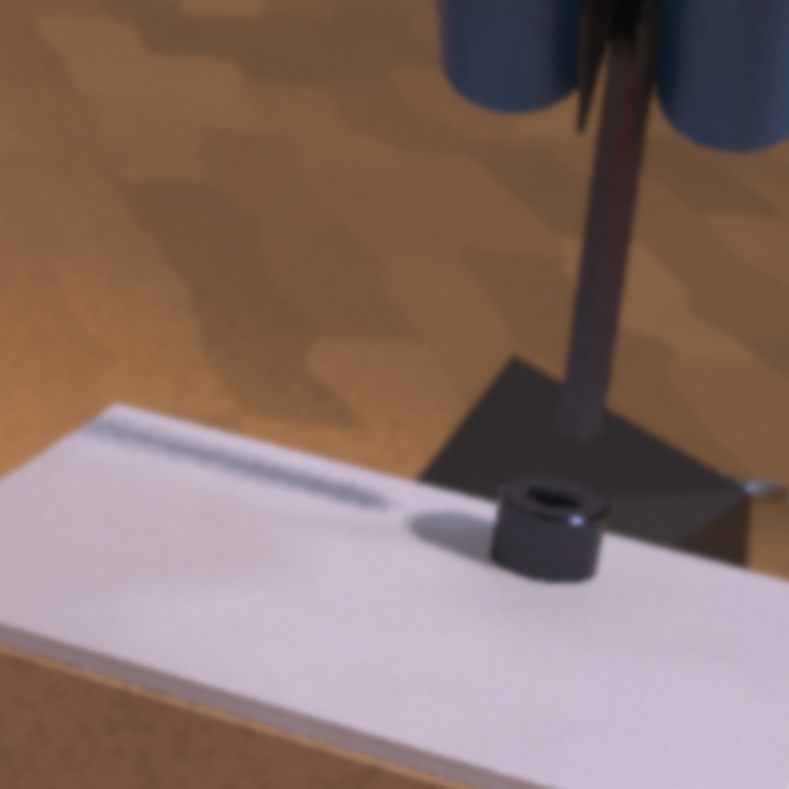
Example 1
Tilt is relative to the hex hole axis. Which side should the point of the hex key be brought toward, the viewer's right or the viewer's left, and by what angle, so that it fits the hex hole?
The viewer's left, 1.8°

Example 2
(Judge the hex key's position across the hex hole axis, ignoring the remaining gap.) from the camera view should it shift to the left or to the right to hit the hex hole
to the left

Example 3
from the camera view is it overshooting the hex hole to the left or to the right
to the right

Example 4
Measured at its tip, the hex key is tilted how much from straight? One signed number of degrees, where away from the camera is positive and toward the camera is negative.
+14.1°

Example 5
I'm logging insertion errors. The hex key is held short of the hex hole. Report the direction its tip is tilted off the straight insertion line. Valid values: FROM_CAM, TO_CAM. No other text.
FROM_CAM
